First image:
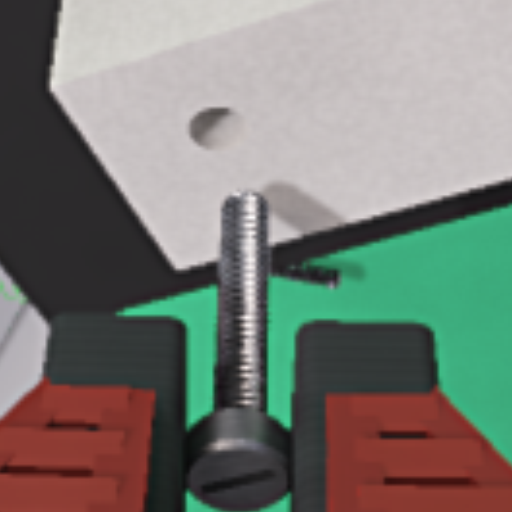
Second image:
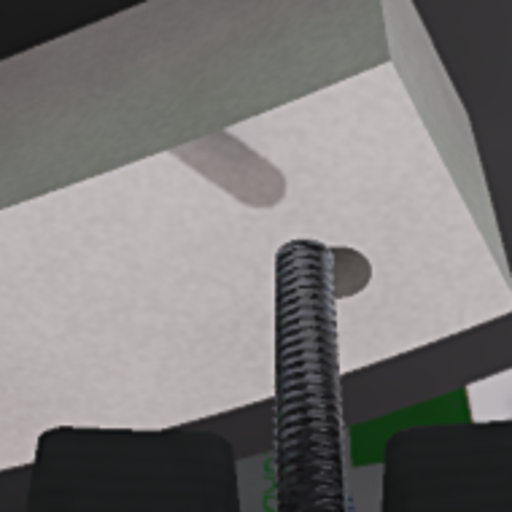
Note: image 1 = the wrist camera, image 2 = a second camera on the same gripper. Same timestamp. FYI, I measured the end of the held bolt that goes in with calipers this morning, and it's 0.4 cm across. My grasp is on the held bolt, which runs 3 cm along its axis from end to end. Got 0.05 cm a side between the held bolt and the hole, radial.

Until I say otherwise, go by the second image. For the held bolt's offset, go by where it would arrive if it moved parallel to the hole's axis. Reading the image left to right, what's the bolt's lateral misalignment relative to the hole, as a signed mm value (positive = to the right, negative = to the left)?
-2.2 mm

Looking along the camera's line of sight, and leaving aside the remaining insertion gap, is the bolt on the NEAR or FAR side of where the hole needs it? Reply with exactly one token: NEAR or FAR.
NEAR

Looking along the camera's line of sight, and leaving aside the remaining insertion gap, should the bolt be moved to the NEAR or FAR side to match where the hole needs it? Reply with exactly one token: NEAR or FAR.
FAR

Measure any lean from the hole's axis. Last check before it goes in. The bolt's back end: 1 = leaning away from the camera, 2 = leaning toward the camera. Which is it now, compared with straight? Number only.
1
